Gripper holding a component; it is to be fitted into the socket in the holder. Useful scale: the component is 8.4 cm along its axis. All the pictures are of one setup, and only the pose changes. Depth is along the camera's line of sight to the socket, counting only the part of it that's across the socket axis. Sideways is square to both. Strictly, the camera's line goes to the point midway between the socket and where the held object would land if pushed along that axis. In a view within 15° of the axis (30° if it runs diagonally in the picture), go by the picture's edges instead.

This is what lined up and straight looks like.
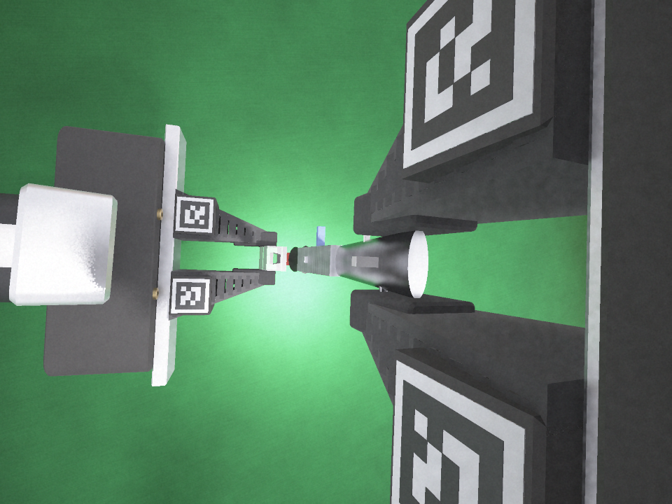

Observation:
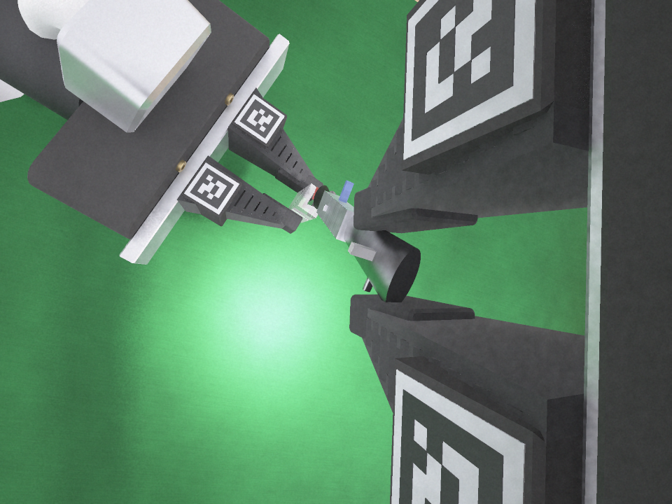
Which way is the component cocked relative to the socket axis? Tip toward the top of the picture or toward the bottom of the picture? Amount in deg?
13° up

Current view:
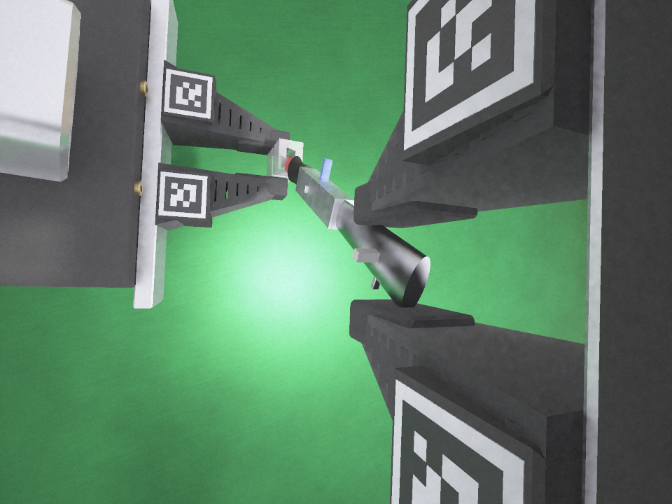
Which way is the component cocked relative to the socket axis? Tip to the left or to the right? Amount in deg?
1° left

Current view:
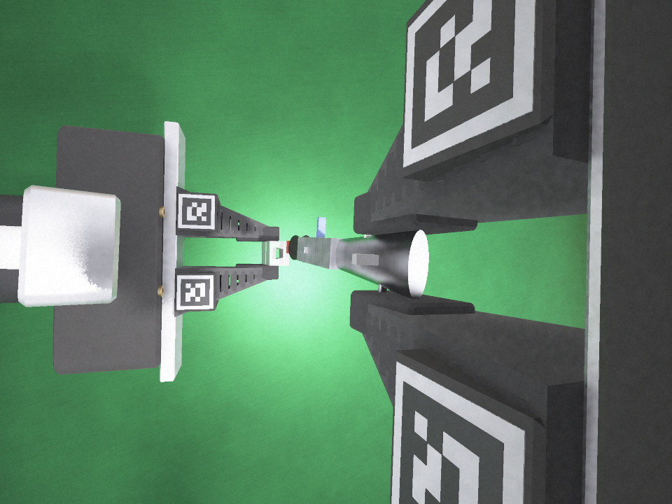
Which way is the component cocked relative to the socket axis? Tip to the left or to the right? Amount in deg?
0°

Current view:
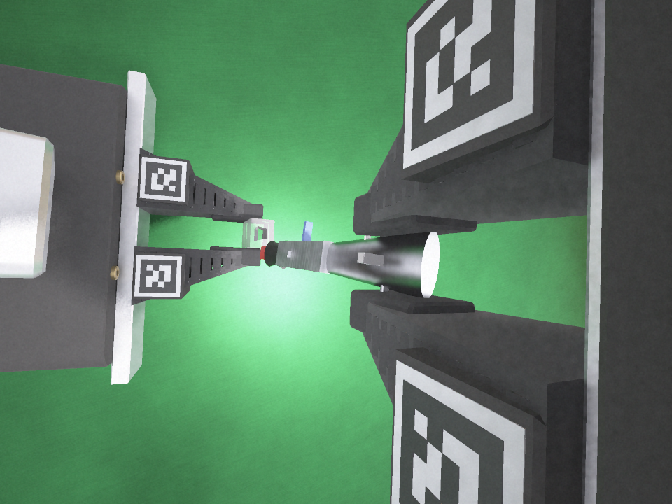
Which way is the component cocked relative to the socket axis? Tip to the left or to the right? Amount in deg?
7° left

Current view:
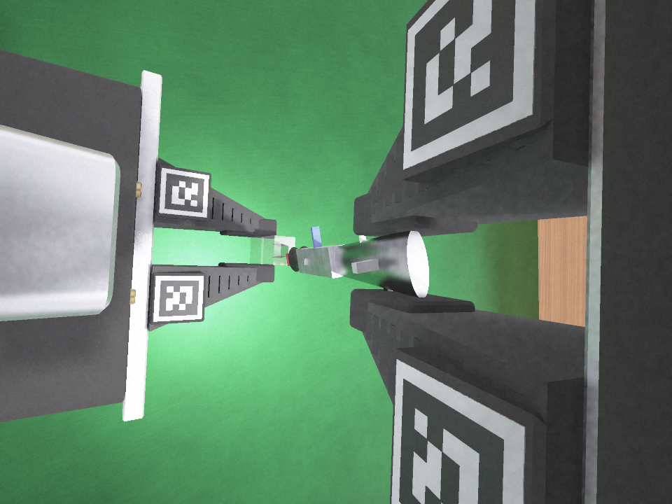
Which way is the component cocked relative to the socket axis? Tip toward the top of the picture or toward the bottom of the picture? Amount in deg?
0°

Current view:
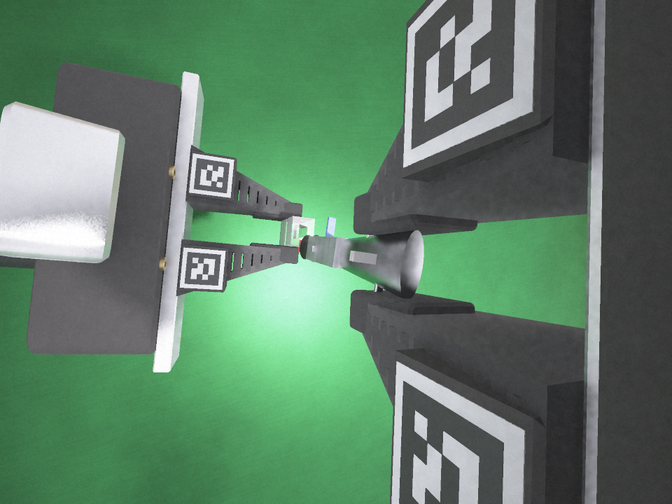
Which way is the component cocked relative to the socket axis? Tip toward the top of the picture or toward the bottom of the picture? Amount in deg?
3° up

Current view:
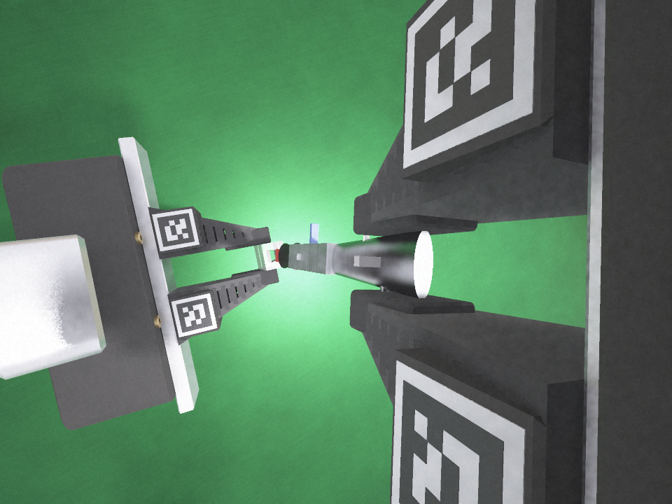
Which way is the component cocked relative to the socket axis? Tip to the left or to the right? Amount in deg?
4° left
